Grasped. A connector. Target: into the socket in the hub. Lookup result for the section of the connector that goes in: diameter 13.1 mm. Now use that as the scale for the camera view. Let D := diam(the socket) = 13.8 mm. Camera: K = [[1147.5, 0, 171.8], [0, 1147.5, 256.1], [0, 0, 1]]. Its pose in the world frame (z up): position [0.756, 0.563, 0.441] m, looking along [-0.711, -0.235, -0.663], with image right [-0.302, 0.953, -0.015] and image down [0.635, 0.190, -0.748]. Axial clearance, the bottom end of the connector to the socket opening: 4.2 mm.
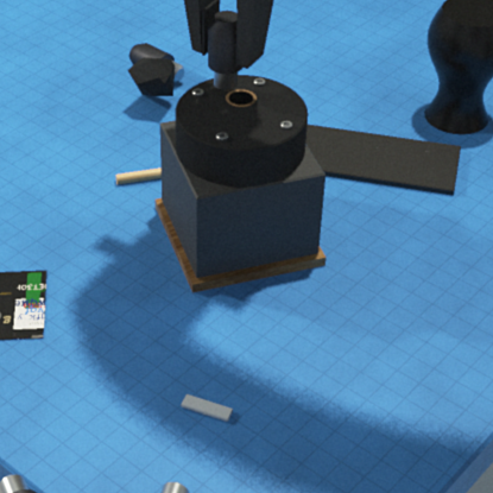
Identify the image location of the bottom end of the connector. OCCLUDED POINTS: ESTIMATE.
[225, 86]
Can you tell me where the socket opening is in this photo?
[241, 98]
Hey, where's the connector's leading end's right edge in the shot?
[233, 86]
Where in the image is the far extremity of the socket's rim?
[241, 91]
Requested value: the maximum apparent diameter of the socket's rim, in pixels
25 px
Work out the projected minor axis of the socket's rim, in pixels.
14 px
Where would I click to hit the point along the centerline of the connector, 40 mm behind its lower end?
[226, 21]
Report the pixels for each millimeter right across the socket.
1.8
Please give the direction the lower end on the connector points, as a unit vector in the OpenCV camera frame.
[0.01, 0.75, 0.66]
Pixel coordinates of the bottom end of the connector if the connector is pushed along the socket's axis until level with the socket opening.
[225, 92]
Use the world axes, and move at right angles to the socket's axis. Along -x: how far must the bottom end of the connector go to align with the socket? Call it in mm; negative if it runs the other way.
-3
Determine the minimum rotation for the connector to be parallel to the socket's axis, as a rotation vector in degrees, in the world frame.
[0, 0, 0]
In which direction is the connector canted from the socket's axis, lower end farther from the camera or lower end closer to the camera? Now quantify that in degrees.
0°
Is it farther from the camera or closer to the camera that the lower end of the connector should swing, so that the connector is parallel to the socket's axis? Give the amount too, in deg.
0°
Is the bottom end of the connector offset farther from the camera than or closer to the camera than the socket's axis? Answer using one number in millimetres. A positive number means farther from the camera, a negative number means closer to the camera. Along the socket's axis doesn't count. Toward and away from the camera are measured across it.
+5
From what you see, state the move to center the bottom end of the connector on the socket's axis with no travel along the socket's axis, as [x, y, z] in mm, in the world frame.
[2.6, 9.6, 0.0]
